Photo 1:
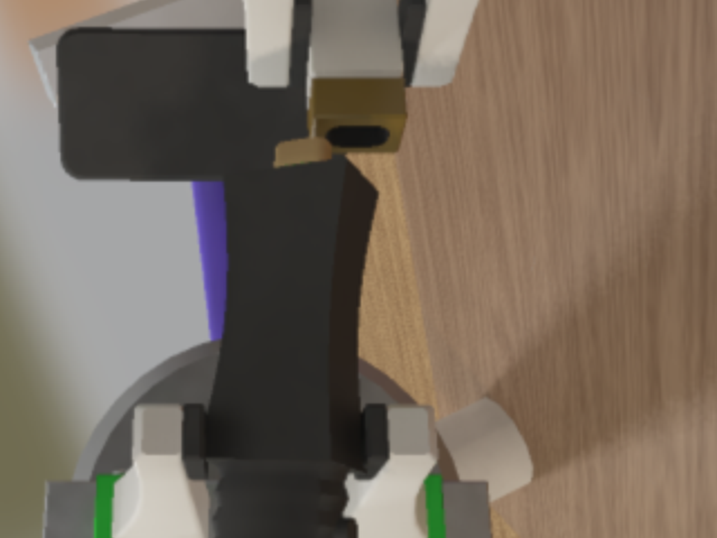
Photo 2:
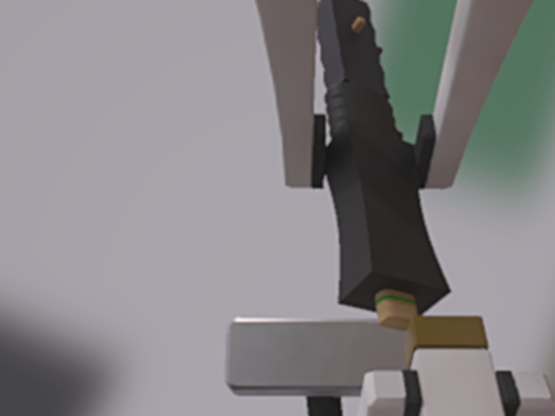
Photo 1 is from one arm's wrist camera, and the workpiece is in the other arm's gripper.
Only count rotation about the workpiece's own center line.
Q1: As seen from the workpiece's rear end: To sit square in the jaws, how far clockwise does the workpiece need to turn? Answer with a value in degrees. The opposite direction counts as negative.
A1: 28

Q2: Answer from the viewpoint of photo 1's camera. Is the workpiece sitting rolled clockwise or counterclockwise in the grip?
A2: Counterclockwise

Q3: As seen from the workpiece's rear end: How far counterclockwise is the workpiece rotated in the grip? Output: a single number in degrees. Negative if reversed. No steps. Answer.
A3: 28

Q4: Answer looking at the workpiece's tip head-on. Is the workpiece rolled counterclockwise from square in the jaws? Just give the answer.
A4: No
